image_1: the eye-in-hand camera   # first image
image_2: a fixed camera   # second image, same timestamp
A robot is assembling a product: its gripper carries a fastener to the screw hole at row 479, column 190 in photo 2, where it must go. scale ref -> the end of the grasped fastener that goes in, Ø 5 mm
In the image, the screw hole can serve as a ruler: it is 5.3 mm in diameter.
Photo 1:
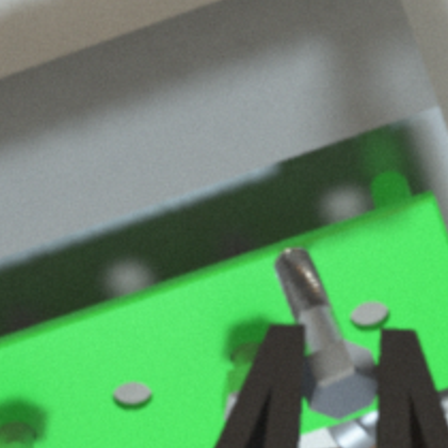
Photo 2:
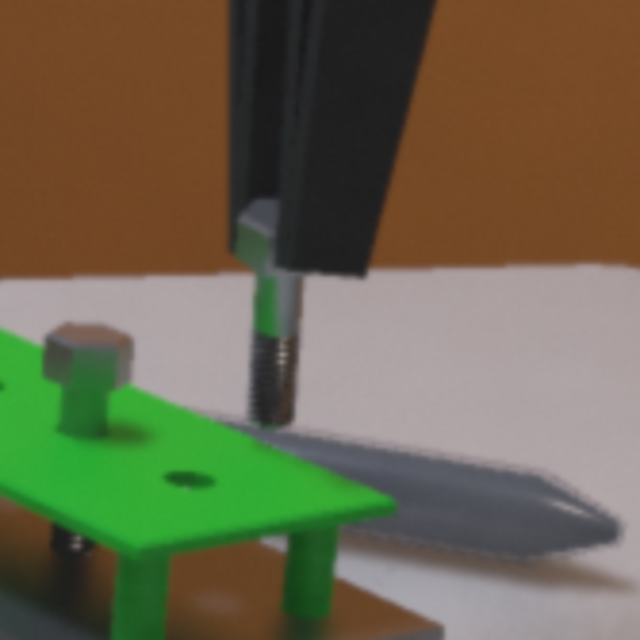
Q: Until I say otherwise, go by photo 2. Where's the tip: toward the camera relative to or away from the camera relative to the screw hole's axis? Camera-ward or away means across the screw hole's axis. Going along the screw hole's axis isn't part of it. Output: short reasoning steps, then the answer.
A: Photo 2: tip at (270, 418), screw hole at (190, 479)
Photo 1: tip at (291, 261), screw hole at (370, 316)
Let g be the gap along the axis, d the offset away from photo 2's camera, and s the offset to the right in photo 2
s ≈ 7.3 mm
In photo 2 it looks 6.8 mm out along the axis: 0.95 g + 0.3 d = 6.8
In photo 1 it looks -7.8 mm across the axis (right is positive): -0.82 d + 0.57 s = -7.8
Solving: g = 2.6 mm, d = 14.6 mm
=> away

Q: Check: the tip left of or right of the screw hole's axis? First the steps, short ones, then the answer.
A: Tip at (270, 418), screw hole at (190, 479)
Gap along the axis ≈ 2.6 mm
Pushed straight in, it lands at (267, 443)
Its miss has a component of 74.1 px right
Scale that way ≈ 10.2 px/mm
Offset = 74.1 / 10.2 = 7.3 mm
=> right

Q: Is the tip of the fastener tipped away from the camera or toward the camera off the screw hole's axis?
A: away
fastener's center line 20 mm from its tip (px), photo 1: (340, 381)
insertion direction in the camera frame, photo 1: [-0.14, -0.58, 0.80]
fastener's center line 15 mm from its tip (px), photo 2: (279, 282)
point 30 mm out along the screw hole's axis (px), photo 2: (217, 174)
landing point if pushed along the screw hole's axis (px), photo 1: (289, 248)

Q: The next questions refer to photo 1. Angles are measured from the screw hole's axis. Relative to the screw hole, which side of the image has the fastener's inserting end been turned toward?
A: Left

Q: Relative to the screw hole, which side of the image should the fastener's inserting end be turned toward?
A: Right
